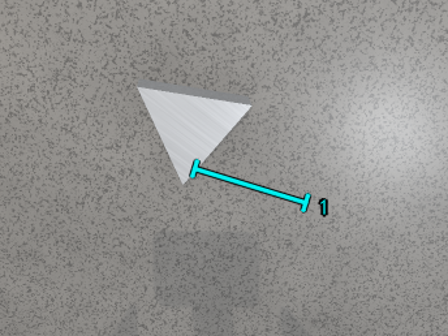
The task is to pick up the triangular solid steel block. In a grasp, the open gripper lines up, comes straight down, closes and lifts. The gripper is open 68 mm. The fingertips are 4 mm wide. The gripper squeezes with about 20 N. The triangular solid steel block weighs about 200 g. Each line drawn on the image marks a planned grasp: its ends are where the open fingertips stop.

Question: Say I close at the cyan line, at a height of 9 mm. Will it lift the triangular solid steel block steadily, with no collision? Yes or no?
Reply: No
